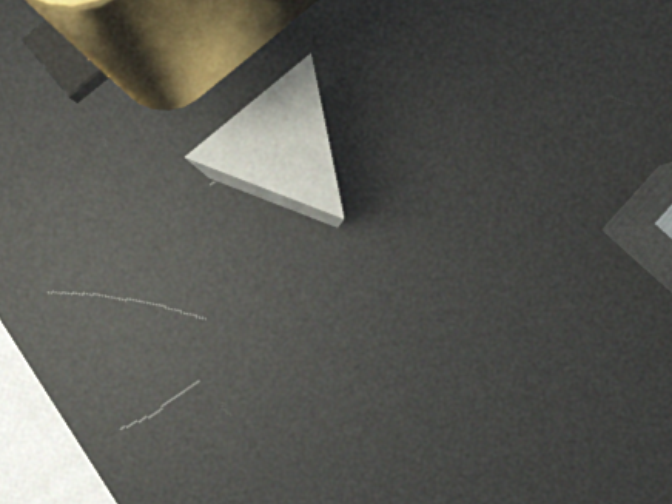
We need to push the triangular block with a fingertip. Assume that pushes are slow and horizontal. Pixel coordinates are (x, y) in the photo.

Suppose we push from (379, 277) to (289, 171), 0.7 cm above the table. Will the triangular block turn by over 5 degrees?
No
